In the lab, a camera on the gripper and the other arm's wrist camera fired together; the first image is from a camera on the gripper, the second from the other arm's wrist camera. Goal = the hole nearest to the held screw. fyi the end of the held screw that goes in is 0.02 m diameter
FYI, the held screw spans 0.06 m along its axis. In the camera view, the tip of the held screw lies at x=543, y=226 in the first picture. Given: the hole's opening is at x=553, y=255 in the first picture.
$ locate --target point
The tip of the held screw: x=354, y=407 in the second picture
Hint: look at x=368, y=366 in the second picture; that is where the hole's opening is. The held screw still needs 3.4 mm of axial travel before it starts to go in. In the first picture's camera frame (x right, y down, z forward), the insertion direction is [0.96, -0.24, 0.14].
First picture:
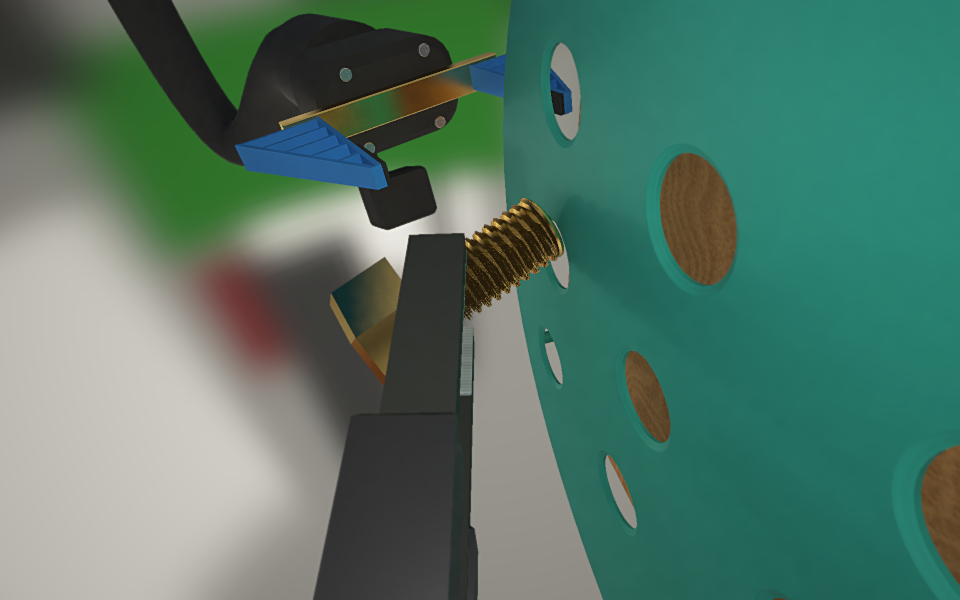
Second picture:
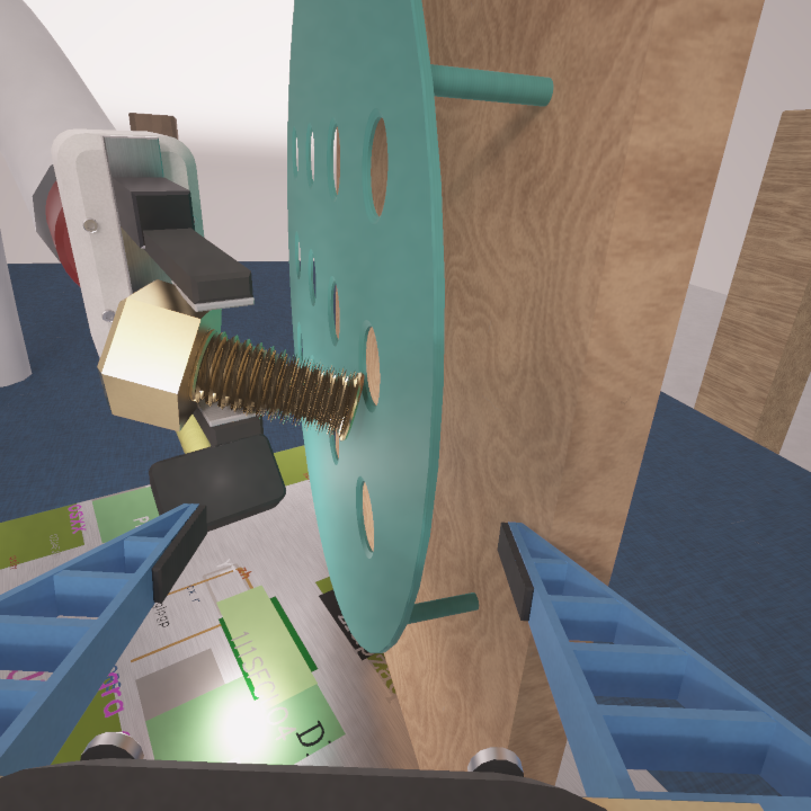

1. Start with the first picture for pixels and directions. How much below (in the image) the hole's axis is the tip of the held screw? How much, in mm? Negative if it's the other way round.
-9

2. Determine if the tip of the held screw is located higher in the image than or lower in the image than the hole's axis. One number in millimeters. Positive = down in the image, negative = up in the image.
-9

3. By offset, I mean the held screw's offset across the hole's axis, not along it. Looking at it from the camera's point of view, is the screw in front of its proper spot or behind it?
front

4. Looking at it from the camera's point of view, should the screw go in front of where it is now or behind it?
behind

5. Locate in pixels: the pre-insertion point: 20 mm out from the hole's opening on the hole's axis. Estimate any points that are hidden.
x=489, y=270

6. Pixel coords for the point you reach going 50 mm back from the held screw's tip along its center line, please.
x=395, y=330

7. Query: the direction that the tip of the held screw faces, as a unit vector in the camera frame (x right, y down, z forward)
[0.81, -0.57, 0.11]

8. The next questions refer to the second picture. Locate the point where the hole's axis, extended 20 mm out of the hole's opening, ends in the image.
x=291, y=371

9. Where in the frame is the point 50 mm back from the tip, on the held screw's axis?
x=165, y=354

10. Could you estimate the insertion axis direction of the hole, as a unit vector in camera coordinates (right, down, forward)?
[0.95, -0.07, 0.29]

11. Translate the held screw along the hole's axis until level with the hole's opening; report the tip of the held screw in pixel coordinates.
x=366, y=406

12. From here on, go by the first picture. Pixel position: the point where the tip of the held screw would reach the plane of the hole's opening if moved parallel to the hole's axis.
x=555, y=223

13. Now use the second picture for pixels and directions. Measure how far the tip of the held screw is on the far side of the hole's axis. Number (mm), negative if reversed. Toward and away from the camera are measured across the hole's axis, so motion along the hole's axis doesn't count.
5

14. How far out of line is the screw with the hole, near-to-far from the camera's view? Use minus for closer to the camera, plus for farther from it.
+5 mm

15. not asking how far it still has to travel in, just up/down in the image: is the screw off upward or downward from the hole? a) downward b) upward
a
